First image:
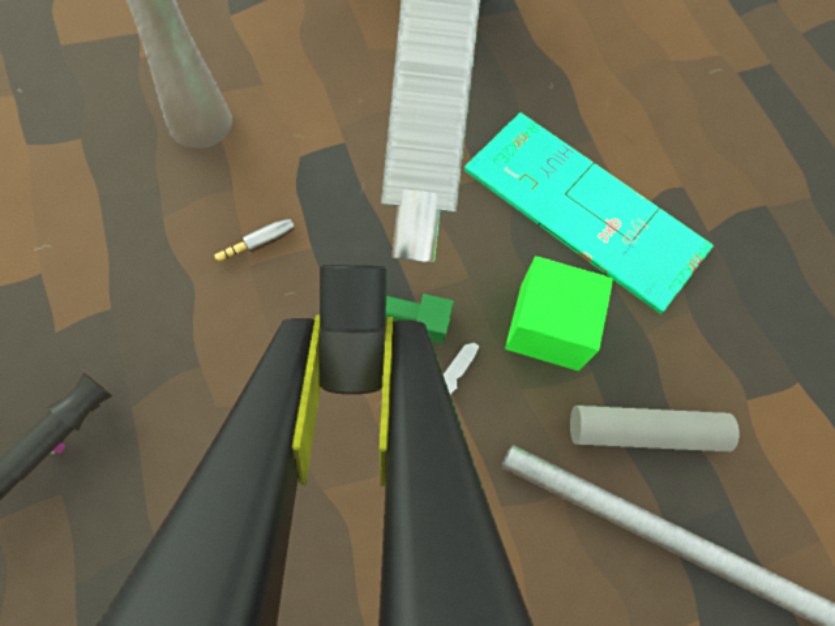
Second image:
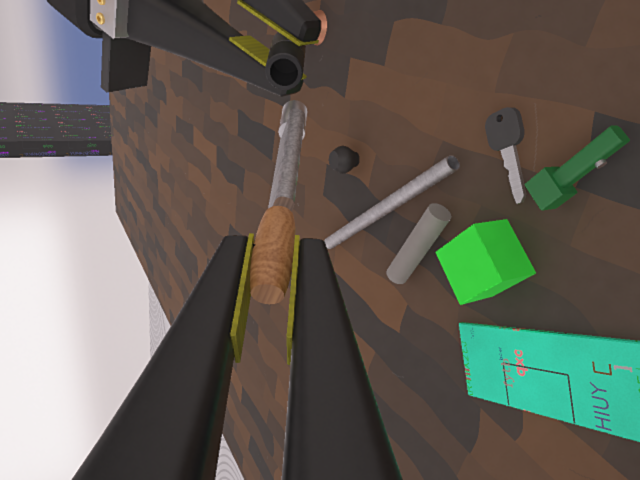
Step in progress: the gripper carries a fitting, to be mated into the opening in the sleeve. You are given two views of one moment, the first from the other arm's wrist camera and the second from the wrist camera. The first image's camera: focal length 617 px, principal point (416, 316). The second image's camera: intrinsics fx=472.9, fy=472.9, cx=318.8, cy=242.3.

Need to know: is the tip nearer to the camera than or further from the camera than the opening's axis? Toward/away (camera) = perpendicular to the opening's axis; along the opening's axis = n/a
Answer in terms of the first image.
further
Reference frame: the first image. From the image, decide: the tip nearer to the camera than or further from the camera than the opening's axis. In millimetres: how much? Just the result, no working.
further, 7 mm
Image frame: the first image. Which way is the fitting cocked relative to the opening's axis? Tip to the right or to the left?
left
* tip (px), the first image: (413, 260)
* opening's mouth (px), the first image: (353, 265)
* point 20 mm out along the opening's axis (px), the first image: (354, 160)
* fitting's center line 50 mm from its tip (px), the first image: (439, 7)
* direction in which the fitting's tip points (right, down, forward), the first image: [-0.11, 0.99, 0.10]
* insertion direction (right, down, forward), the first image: [-0.02, 0.99, 0.10]
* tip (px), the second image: (295, 110)
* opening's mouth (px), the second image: (283, 72)
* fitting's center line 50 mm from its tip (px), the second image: (280, 206)
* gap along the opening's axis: 1 mm
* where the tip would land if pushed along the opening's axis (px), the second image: (295, 109)
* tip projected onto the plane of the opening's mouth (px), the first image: (412, 266)
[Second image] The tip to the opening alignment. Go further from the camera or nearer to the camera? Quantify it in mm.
nearer, 13 mm
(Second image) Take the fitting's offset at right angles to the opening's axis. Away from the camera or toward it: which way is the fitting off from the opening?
away
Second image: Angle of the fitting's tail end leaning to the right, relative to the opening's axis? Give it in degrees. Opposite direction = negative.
-1
